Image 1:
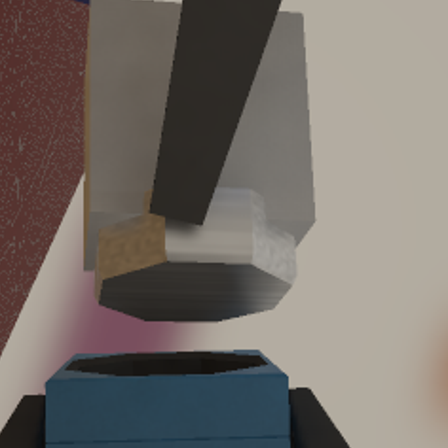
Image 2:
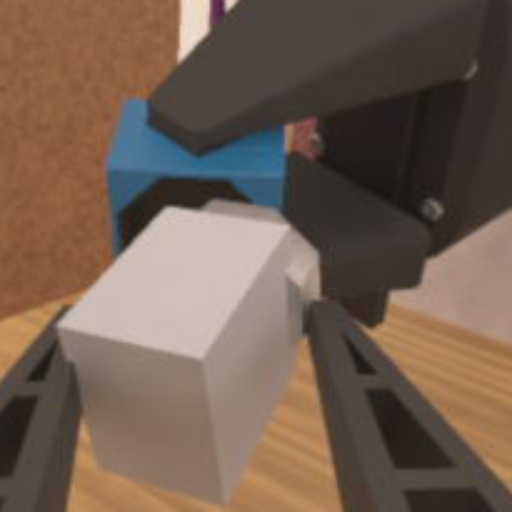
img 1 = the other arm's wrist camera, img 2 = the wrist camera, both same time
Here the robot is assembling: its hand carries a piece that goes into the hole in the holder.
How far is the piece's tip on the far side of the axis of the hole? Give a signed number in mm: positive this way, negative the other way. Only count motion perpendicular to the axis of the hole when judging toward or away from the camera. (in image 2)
-4.3
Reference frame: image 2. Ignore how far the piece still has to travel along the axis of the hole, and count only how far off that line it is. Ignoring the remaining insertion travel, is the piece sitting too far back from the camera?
No.
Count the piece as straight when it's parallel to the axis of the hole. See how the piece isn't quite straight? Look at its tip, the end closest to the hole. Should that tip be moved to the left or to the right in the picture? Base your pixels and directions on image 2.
Left
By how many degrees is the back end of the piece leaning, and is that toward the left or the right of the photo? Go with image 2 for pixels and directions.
21°, toward the left.
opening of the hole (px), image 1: [166, 362]
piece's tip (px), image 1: [193, 295]
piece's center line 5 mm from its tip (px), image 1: [192, 260]
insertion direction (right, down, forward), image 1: [0.02, 1.00, -0.04]
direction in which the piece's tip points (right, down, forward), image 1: [0.02, 0.92, -0.39]
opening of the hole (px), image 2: [194, 243]
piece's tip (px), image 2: [250, 265]
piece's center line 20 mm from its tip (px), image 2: [201, 338]
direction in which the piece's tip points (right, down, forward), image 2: [0.43, -0.64, 0.63]
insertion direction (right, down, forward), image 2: [0.08, -0.71, 0.70]
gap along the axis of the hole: 10.0 mm
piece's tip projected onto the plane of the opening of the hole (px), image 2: [252, 230]
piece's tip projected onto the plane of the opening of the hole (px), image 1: [194, 371]
